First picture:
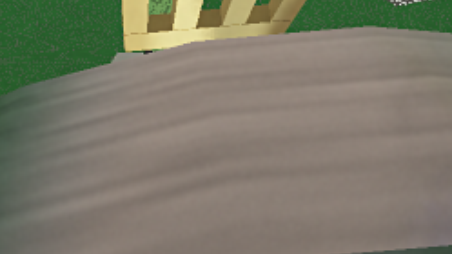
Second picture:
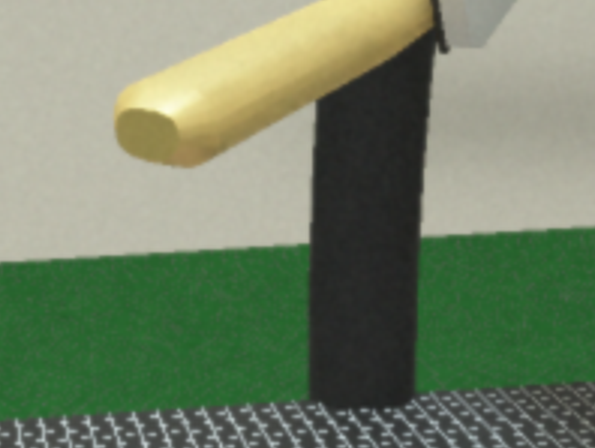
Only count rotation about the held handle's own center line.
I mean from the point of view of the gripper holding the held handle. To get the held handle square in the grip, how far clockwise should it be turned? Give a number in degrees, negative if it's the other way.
5.2
